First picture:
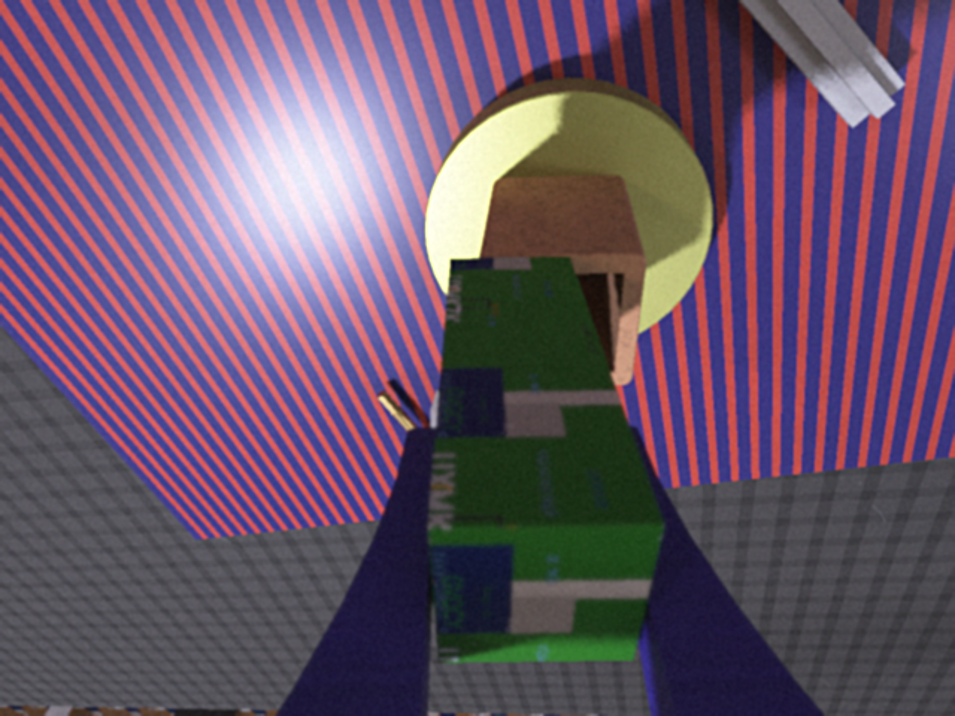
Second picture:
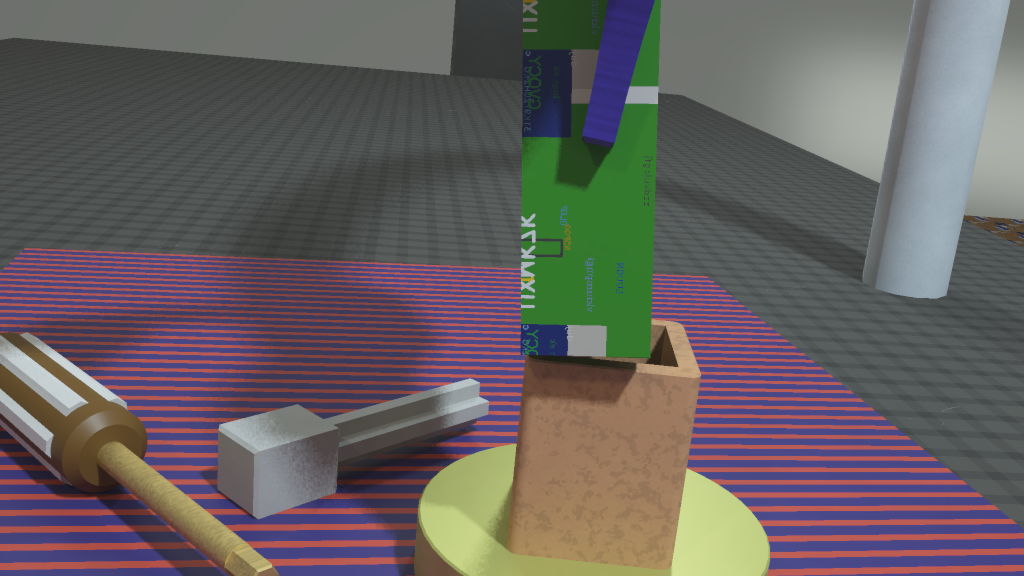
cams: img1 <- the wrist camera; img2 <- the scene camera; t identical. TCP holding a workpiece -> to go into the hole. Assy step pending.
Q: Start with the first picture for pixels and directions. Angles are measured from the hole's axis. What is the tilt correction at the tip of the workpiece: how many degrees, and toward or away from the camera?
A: 5° toward the camera

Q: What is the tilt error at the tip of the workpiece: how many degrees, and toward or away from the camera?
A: 5° away from the camera

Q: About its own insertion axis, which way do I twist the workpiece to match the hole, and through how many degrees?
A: Counterclockwise, through 3 degrees.

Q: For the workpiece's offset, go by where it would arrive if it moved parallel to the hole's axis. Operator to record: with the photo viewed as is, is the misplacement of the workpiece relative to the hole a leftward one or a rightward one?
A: Leftward

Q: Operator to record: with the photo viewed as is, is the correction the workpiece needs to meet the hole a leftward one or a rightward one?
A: Rightward

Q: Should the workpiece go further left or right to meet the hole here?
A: right

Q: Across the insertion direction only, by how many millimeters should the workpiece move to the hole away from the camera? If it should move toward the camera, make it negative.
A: +5.8 mm

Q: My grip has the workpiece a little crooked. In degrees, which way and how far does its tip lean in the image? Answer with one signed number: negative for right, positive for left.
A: 6°

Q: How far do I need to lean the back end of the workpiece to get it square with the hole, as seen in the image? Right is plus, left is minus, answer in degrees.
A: -6°

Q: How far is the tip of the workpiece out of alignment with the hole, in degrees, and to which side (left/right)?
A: 6 degrees, left
